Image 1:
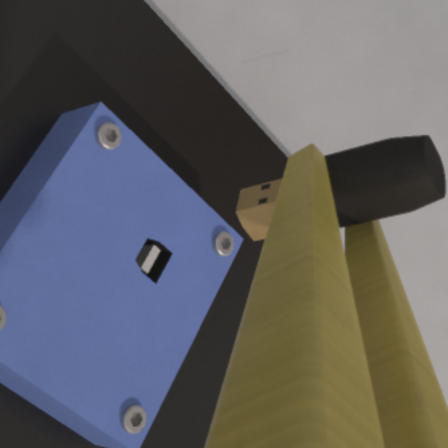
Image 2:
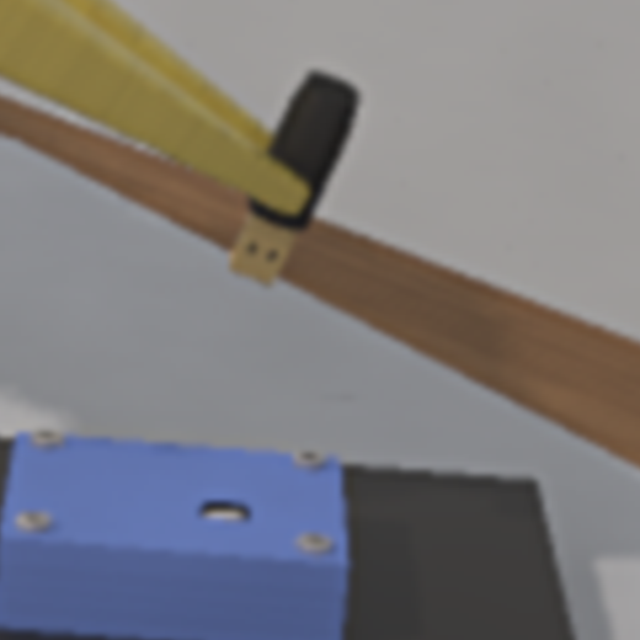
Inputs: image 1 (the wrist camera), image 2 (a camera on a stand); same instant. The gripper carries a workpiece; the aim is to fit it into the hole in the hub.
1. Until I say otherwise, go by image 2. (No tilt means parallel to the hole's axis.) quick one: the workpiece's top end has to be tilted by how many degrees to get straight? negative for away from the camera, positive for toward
-9°
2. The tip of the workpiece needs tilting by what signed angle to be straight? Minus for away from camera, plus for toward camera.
+9°
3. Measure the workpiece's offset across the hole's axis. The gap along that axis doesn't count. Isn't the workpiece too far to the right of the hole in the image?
Yes
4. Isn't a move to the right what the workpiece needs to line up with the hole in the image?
No
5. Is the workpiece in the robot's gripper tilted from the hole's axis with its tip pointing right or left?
left
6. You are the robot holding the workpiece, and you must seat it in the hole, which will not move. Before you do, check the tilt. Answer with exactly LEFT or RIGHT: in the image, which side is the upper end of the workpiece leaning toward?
RIGHT
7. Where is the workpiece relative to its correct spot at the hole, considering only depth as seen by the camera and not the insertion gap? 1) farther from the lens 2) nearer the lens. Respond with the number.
1
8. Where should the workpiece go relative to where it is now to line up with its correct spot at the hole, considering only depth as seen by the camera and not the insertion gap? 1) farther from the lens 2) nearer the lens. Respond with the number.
2
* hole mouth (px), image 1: [153, 258]
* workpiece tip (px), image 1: [246, 213]
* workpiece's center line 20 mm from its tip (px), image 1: [344, 188]
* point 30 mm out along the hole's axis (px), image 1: [243, 252]
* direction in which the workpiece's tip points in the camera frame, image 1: [-0.87, 0.22, 0.43]
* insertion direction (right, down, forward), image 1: [-0.70, 0.10, 0.70]
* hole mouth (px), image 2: [225, 510]
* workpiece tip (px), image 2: [250, 270]
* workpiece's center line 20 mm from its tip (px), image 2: [295, 171]
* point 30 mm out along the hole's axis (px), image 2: [240, 344]
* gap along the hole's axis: 39.9 mm
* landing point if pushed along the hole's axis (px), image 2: [231, 488]
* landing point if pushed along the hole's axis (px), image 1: [122, 227]
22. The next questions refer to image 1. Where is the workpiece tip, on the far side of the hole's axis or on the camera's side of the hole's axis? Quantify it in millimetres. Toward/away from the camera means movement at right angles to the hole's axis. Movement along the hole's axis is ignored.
7.5 mm to the camera's side
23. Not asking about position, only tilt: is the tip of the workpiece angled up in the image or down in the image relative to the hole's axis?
down
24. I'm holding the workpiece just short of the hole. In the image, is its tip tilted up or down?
Down
